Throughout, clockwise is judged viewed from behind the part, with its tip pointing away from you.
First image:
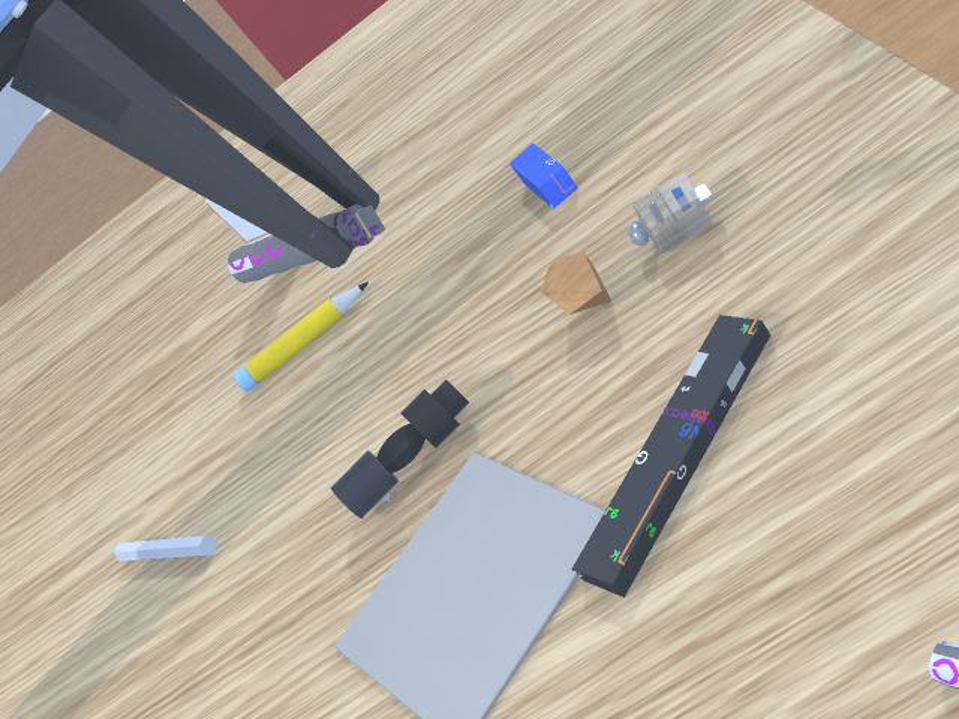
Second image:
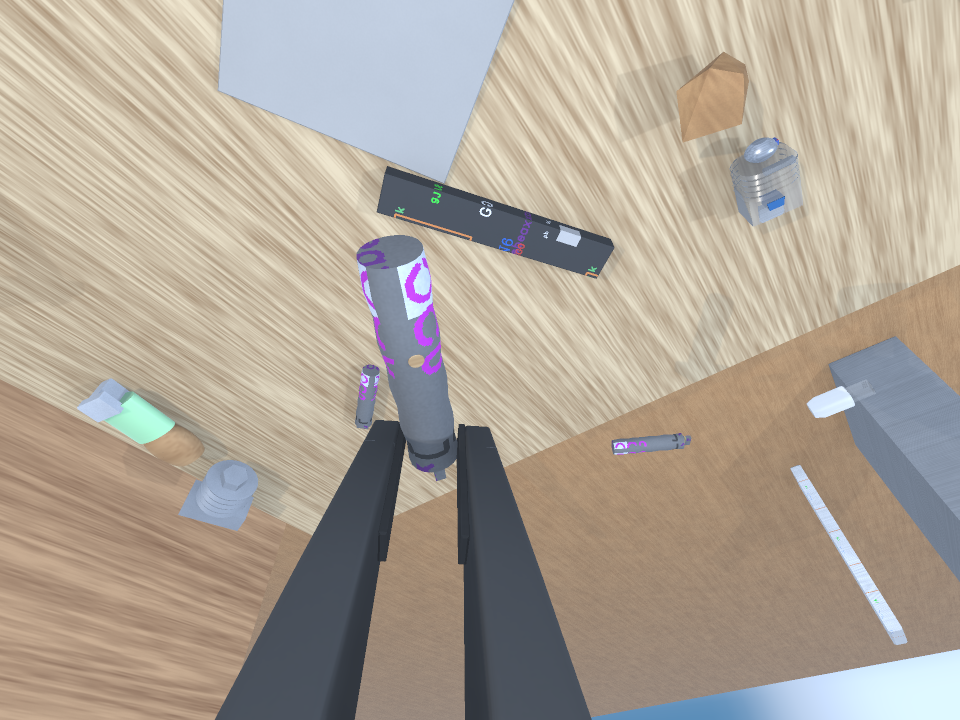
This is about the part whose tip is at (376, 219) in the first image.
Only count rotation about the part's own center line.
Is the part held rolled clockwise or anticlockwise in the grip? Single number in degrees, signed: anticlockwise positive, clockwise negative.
17

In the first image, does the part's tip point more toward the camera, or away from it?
toward
